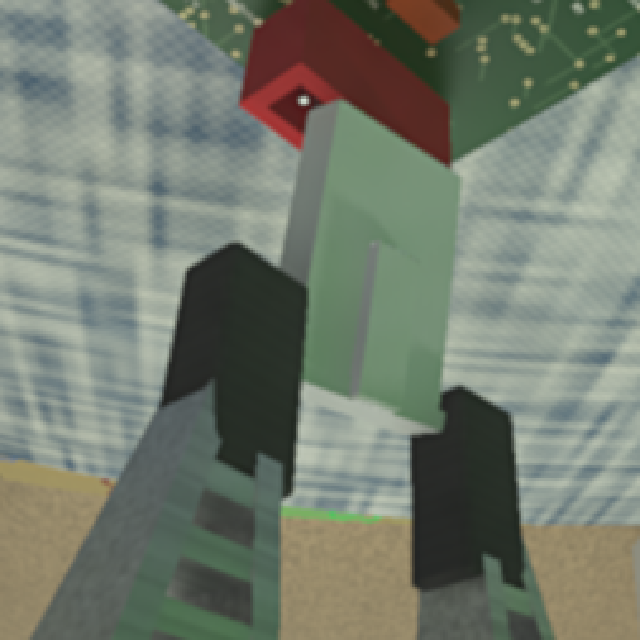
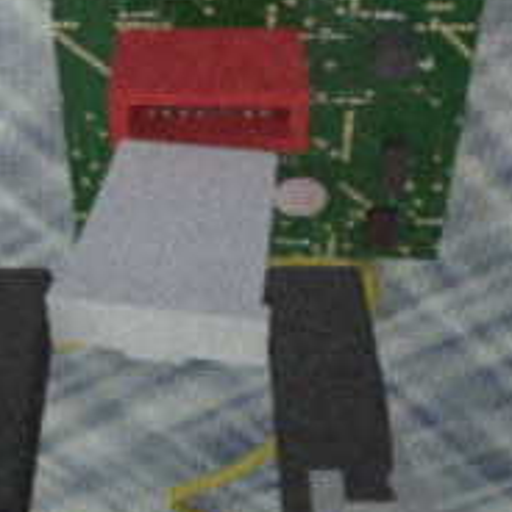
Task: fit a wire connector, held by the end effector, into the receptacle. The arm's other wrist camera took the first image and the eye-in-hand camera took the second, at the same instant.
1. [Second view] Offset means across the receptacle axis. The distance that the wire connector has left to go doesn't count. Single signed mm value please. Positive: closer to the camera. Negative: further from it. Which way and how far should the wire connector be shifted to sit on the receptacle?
5
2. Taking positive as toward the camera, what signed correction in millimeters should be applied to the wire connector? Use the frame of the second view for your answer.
+5 mm
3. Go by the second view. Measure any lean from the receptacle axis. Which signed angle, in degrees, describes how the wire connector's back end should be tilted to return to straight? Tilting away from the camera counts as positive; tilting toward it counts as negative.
+13.1°
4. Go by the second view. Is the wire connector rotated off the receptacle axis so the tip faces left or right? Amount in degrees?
Right, 6.9°
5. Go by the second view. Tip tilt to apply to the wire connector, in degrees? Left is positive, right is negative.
+6.9°
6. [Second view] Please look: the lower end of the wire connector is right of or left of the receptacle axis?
Left
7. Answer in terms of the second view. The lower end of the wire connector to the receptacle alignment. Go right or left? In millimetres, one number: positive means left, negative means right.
-1
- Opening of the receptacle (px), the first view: x=348, y=145
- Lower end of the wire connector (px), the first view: x=389, y=143
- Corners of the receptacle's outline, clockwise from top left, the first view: x=266, y=107, x=300, y=84, x=425, y=181, x=390, y=200
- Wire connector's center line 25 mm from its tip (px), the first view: x=356, y=371
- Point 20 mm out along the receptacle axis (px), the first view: x=336, y=299
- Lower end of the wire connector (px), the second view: x=197, y=160
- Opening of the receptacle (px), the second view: x=207, y=122
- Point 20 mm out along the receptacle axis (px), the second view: x=206, y=259
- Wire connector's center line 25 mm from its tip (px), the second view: x=162, y=303
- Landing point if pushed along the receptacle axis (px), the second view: x=197, y=150
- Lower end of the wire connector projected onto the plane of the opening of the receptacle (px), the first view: x=389, y=132
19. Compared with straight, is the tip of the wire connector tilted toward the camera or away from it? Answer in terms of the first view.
The tip is tilted 14.0° toward the camera.
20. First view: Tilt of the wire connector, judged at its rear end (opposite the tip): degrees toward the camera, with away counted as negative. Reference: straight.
-14.0°
